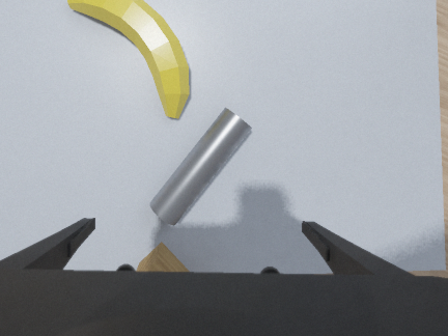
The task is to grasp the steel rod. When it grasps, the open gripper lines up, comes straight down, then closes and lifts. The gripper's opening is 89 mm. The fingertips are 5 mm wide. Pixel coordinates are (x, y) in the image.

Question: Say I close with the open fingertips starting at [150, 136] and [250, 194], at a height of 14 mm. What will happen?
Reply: It's held firmly, and lifts cleanly.
